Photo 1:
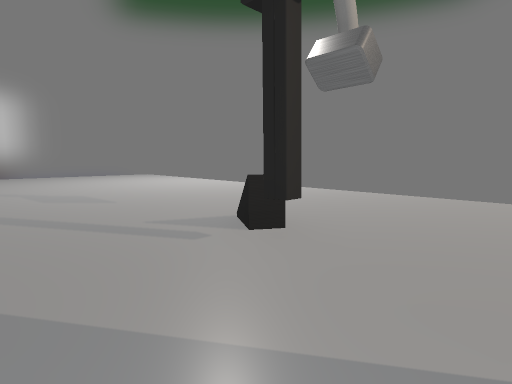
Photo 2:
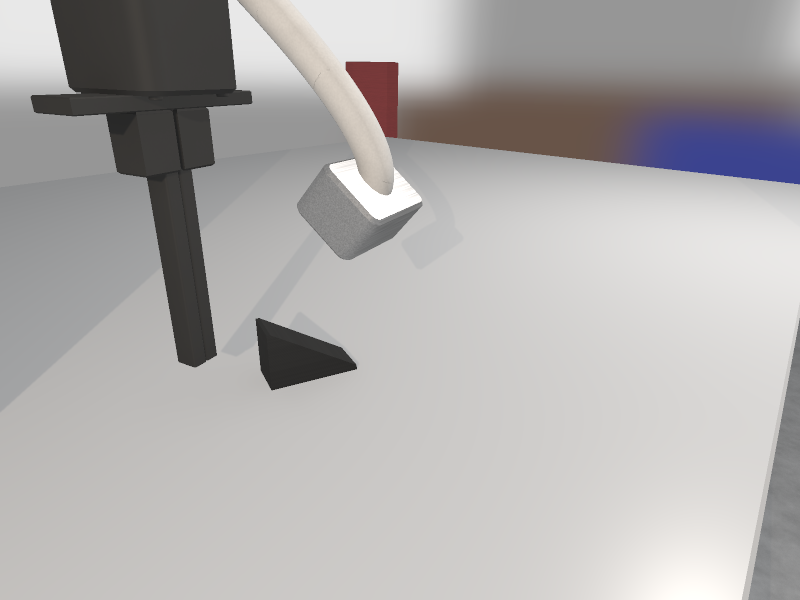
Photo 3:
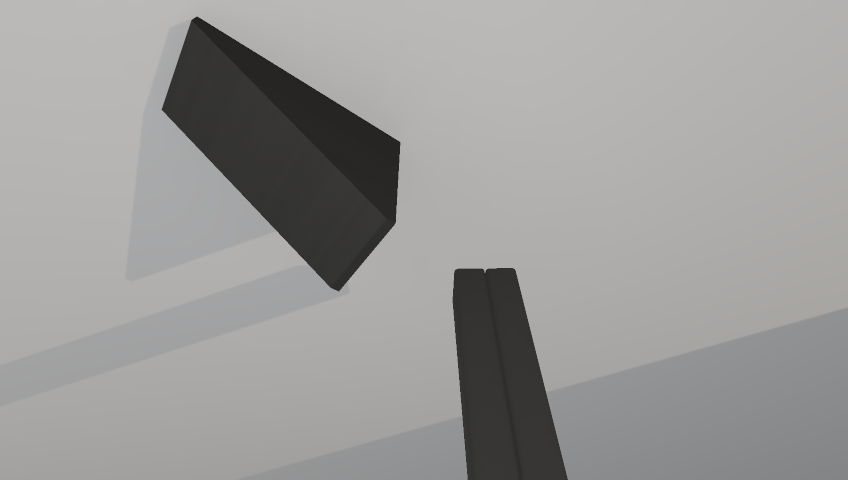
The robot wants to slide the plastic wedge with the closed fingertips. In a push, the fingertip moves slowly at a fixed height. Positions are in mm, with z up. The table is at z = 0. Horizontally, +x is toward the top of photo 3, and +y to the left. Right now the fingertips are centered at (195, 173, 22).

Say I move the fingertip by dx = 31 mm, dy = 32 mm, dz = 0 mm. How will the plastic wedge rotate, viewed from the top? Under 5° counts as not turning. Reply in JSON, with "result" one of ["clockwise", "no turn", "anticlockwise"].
{"result": "anticlockwise"}
